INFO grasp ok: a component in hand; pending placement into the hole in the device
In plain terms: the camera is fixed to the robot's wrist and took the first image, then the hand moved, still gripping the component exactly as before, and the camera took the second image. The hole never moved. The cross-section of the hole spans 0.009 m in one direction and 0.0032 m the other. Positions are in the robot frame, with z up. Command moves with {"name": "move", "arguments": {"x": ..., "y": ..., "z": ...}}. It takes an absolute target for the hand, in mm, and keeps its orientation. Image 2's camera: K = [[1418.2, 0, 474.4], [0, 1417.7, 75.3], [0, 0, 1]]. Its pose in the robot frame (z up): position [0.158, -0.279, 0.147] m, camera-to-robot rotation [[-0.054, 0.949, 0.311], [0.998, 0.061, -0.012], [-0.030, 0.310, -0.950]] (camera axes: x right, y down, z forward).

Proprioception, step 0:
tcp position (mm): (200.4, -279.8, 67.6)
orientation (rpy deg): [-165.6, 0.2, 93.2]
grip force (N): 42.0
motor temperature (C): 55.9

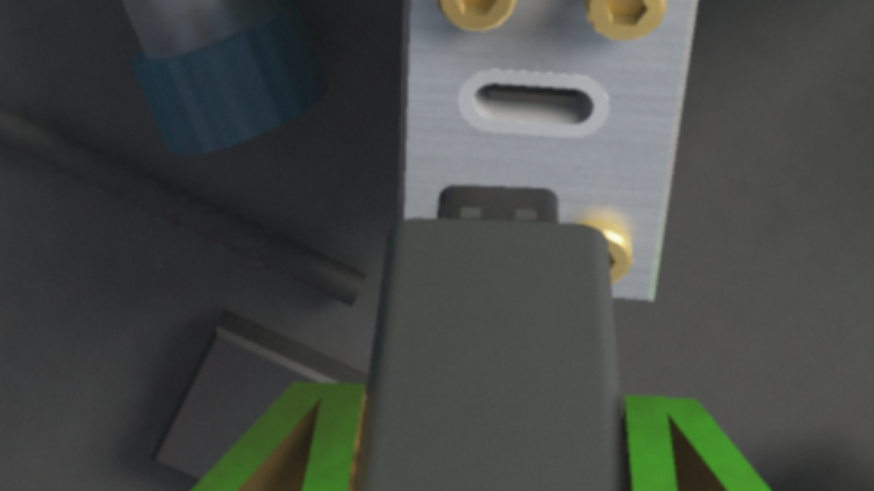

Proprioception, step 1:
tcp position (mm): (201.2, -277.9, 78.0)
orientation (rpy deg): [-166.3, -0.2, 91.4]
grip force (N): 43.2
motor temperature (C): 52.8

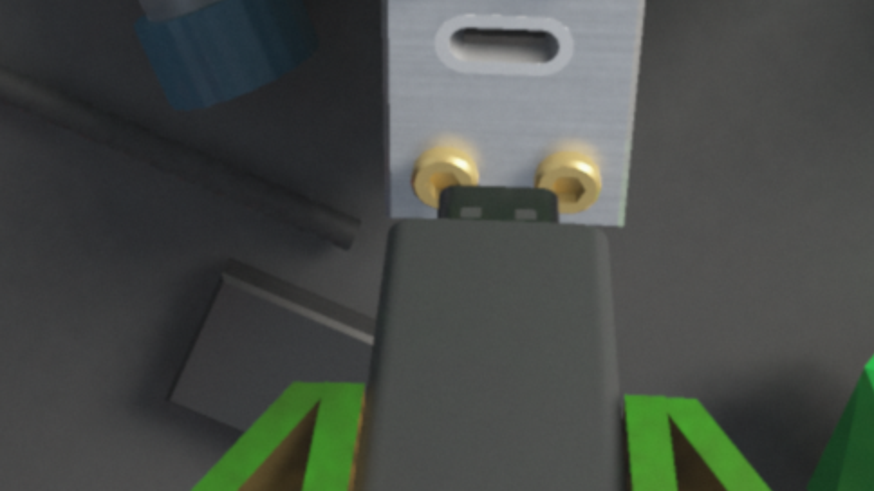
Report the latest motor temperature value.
52.8 C
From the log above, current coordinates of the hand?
(201.2, -277.9, 78.0)
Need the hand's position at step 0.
(200.4, -279.8, 67.6)
